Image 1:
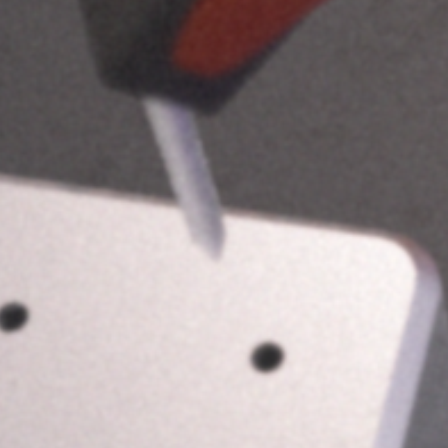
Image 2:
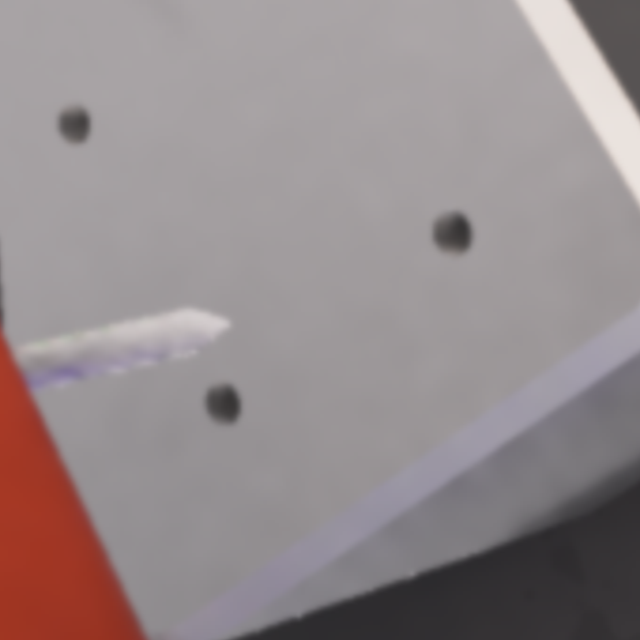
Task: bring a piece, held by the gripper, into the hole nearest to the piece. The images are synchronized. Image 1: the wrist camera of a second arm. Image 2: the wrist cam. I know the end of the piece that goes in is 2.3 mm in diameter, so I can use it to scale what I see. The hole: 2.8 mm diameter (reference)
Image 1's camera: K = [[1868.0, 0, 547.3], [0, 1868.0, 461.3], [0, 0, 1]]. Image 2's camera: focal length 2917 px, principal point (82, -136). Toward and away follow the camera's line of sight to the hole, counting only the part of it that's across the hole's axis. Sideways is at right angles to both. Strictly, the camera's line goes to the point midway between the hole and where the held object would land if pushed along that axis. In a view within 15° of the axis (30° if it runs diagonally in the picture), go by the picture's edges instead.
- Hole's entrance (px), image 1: (267, 357)
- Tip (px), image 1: (218, 262)
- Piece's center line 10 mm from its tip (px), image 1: (189, 175)
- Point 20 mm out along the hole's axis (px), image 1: (210, 219)
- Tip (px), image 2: (226, 322)
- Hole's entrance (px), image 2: (452, 233)
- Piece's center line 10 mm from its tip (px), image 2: (117, 348)
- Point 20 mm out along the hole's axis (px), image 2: (253, 271)
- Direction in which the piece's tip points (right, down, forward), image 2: [0.60, -0.01, 0.80]
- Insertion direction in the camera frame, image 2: [0.63, 0.00, 0.77]
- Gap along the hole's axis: 20 mm
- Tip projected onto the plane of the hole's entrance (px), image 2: (427, 280)
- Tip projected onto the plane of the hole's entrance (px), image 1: (274, 396)
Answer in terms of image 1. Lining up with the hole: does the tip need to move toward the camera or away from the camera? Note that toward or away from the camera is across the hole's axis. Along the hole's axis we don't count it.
Away
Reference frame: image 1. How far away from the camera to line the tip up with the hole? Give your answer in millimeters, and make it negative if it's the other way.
3
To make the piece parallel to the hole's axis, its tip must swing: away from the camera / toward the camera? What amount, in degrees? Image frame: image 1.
1° away
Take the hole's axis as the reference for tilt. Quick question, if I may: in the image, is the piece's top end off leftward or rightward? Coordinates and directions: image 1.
It is off 3° rightward.
